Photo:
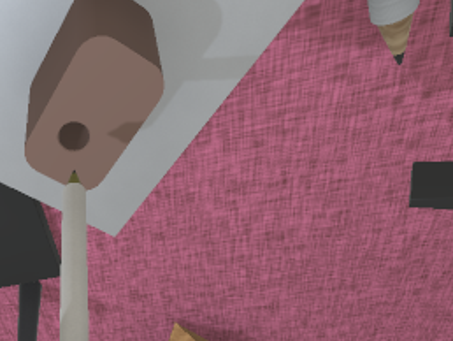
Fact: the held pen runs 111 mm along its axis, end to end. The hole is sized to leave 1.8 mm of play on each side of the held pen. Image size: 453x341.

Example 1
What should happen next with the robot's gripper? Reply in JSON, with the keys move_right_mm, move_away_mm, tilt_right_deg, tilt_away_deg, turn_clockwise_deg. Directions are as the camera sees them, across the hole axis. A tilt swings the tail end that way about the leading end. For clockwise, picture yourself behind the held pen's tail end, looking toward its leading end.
{"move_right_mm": 0.0, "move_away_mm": 0.9, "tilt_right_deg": 0, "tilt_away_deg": 0, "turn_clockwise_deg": 0}
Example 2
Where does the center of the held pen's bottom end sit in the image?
(74, 170)
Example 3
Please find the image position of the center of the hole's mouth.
(74, 137)
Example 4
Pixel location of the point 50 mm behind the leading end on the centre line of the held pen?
(74, 270)
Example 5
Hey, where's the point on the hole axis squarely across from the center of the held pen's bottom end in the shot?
(74, 173)
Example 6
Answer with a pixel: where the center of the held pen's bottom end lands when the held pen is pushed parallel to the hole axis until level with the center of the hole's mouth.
(74, 135)
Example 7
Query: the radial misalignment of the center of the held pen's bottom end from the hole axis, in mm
0.9 mm
